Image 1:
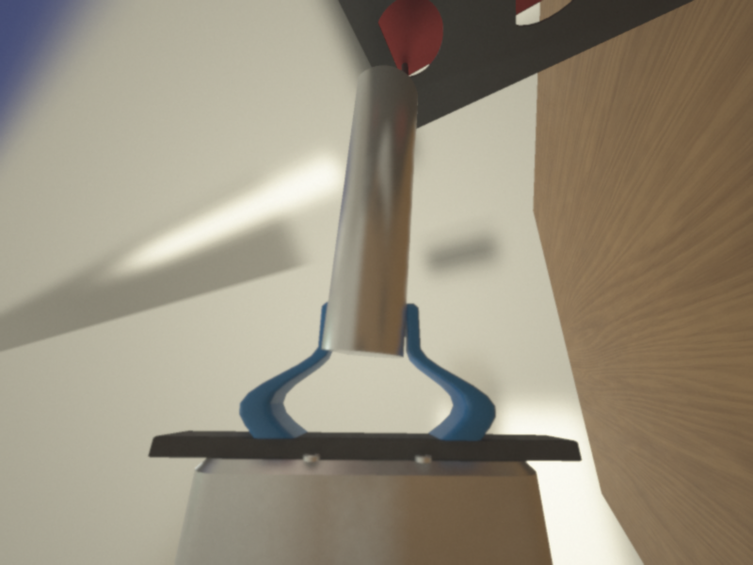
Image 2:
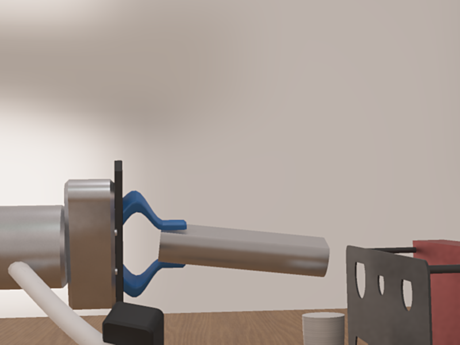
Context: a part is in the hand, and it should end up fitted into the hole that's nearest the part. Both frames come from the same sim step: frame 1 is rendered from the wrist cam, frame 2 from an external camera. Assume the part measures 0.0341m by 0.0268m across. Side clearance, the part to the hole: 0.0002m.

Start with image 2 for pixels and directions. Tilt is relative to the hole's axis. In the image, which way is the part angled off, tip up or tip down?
Tip down
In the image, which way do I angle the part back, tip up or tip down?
Tip up
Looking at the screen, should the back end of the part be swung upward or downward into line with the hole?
downward
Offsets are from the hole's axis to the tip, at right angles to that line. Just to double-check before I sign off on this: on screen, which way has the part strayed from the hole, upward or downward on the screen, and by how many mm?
Upward, 16.7 mm
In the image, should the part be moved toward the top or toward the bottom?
Bottom
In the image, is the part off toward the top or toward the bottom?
Top
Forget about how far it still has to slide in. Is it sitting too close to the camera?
No
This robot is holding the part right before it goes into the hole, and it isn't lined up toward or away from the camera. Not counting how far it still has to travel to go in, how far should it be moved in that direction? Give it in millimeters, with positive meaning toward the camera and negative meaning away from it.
+2.9 mm
